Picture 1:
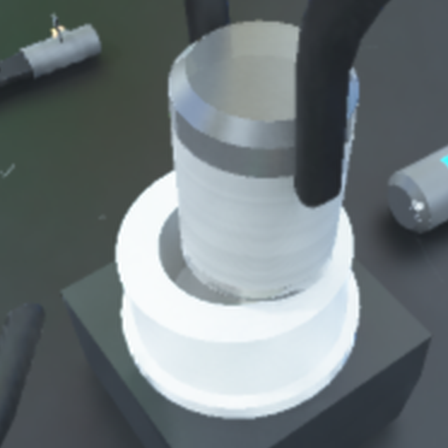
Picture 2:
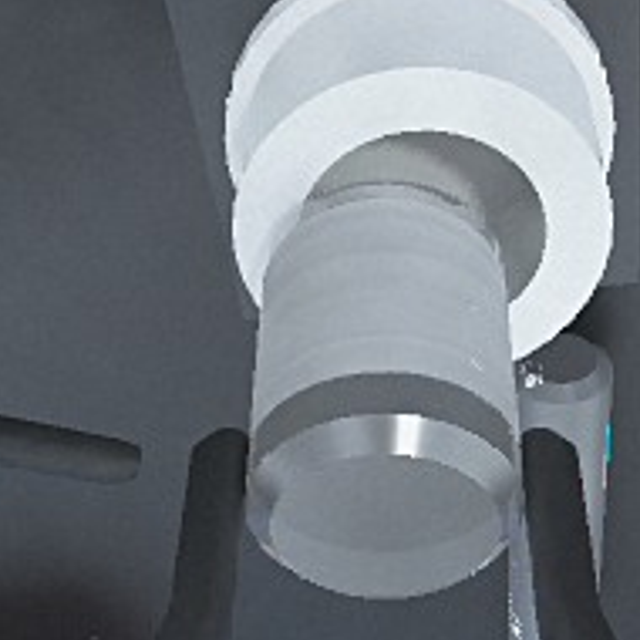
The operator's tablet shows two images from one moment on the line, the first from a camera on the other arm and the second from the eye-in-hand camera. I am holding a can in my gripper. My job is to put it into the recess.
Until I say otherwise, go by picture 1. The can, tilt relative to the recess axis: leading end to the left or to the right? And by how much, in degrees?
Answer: left, 4°
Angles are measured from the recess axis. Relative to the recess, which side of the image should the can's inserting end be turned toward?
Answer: Right
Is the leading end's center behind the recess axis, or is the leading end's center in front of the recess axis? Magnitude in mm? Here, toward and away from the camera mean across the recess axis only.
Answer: in front, 2 mm
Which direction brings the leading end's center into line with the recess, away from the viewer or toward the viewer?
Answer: away
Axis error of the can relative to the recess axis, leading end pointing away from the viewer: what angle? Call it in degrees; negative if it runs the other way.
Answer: -2
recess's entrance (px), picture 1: [235, 241]
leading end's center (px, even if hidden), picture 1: [258, 249]
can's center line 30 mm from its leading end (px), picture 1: [264, 76]
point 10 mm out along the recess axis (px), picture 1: [230, 194]
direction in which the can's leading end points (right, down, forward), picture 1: [-0.05, 0.59, 0.81]
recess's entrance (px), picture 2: [422, 239]
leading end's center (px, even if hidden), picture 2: [383, 261]
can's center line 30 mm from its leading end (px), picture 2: [384, 519]
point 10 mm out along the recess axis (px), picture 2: [424, 308]
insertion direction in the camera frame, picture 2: [0.00, -0.69, 0.73]
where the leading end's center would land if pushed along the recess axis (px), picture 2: [383, 256]
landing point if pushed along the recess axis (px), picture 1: [258, 252]
